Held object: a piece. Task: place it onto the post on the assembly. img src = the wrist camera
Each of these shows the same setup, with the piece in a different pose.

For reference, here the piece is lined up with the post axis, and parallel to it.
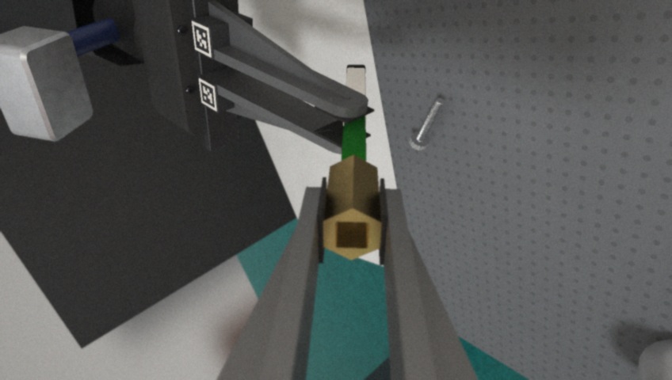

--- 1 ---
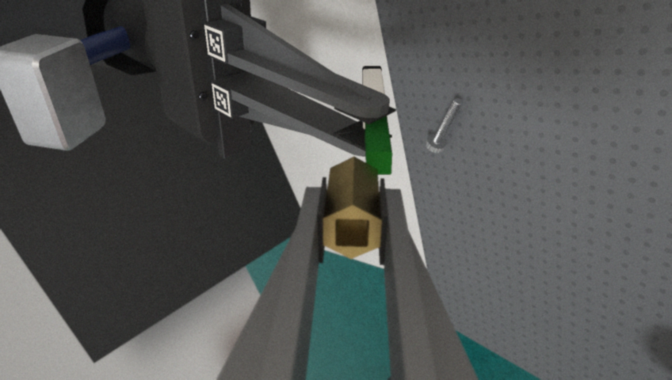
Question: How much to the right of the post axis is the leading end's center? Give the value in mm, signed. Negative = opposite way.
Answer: -9.4
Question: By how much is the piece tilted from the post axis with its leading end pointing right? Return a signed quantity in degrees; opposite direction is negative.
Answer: 0.0
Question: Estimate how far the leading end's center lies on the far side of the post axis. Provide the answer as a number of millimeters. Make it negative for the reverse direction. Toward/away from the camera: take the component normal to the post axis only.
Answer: 3.5
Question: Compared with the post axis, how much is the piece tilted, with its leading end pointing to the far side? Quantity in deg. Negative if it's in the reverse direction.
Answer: 1.7
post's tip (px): (379,163)
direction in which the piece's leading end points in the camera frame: [0.05, -0.50, 0.86]
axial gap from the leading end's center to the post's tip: 5.4 mm

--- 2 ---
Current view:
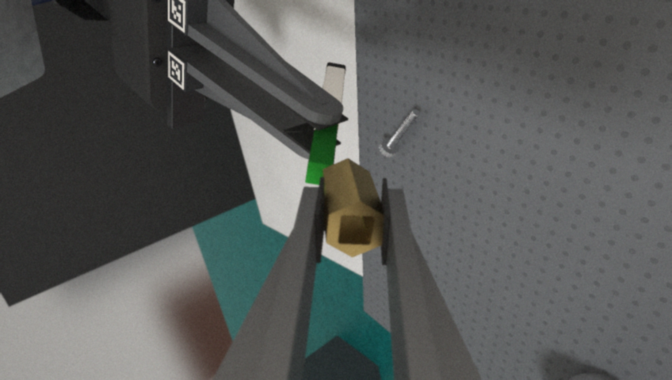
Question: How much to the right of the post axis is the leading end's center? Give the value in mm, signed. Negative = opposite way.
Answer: 9.6
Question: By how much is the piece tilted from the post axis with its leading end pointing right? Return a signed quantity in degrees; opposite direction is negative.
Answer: -6.8
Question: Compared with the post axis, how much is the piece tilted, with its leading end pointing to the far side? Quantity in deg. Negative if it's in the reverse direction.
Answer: 8.8
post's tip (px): (319,174)
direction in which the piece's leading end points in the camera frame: [-0.08, -0.45, 0.89]
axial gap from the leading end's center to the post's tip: 3.5 mm

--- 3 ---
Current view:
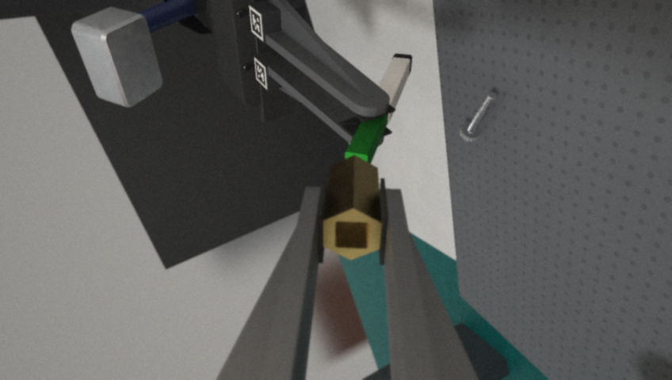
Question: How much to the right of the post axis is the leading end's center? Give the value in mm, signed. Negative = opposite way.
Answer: 1.5
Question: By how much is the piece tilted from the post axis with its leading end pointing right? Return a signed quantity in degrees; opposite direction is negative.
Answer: -11.5
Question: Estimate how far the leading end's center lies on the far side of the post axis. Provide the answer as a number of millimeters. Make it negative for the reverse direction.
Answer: -9.6
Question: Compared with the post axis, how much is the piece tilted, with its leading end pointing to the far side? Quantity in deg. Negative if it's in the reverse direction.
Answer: 10.4
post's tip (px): (356,163)
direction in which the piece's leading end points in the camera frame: [0.05, -0.54, 0.84]
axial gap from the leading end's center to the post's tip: 21.4 mm

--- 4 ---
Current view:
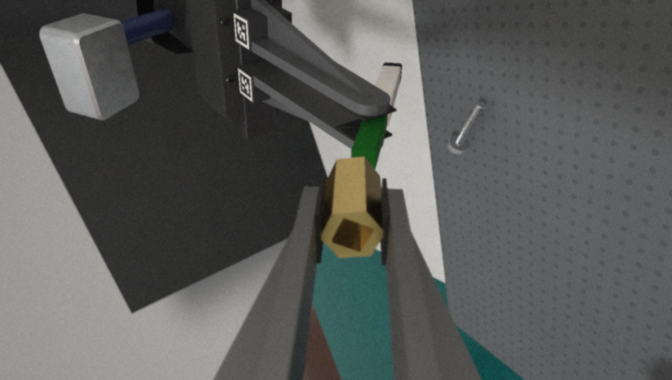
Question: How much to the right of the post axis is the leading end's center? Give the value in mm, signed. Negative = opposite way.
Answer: -1.5
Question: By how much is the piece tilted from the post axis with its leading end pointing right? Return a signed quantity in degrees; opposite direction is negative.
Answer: -9.4
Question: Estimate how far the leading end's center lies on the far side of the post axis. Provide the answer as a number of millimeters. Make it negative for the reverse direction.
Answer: 0.9
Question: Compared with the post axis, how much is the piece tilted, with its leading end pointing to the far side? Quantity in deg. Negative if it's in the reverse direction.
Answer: 2.6
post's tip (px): (363,160)
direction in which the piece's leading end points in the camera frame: [0.04, -0.55, 0.84]
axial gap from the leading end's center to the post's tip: 12.3 mm

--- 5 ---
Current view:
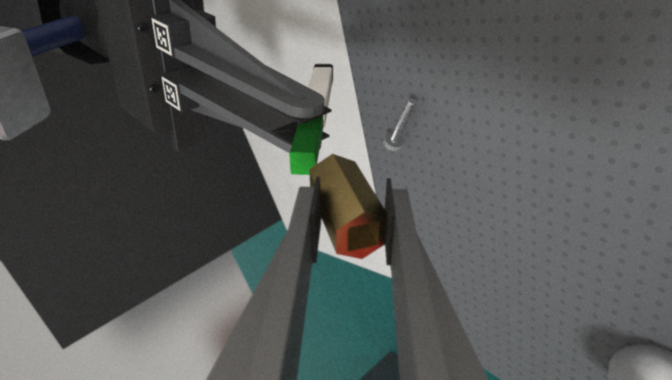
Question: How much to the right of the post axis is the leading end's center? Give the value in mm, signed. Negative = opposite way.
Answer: 11.4
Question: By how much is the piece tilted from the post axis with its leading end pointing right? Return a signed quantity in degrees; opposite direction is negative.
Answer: -20.1
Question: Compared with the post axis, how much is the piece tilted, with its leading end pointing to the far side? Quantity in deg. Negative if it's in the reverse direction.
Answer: -1.2
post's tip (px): (302,163)
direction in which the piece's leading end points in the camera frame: [-0.29, -0.58, 0.76]
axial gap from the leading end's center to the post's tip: 7.8 mm

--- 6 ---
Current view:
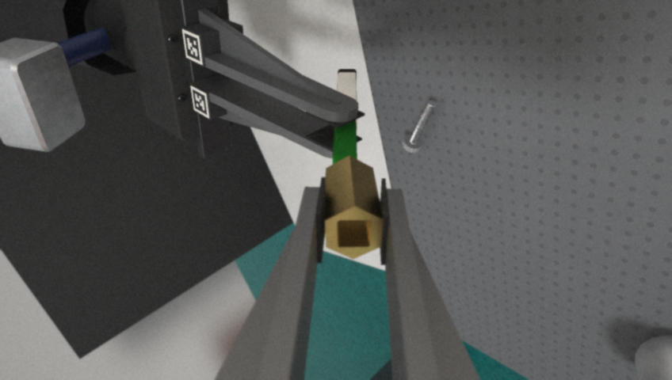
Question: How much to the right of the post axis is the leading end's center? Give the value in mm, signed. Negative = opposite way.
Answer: 1.7
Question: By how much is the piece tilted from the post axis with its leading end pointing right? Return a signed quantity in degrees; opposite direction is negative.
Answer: -2.8
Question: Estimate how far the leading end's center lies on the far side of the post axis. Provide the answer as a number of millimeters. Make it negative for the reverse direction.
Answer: -1.2
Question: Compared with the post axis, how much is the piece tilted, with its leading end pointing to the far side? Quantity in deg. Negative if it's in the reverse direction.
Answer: 1.4
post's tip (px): (344,166)
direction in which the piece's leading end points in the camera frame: [-0.02, -0.51, 0.86]
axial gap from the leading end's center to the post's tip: 11.6 mm

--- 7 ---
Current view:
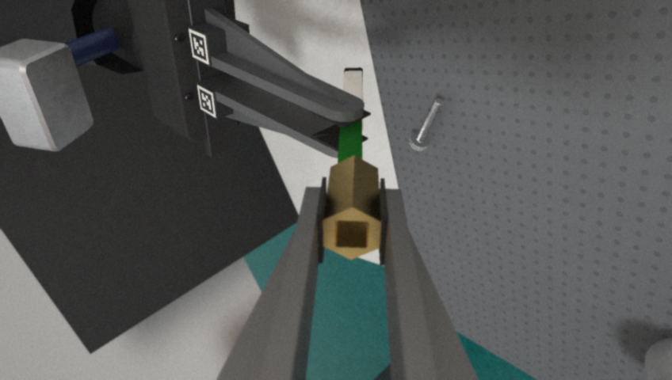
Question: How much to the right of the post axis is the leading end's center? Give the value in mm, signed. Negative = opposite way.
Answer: 1.6
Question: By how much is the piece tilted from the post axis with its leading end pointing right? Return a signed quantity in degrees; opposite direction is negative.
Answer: 0.6
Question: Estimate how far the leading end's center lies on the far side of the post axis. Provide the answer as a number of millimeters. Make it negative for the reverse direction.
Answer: -1.4
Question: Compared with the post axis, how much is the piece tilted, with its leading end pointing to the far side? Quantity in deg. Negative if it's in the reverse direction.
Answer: 1.0
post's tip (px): (350,167)
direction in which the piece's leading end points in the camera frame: [0.06, -0.53, 0.85]
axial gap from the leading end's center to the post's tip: 11.1 mm
